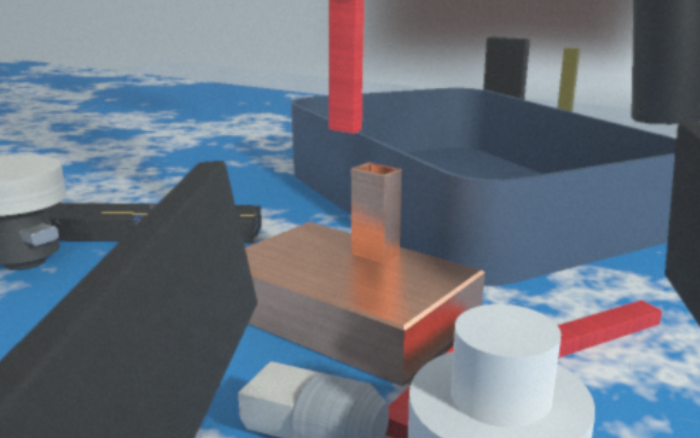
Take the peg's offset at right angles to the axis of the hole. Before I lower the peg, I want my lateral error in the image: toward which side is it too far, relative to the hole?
The left.
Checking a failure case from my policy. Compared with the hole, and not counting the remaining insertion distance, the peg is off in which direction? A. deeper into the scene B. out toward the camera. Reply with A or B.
A
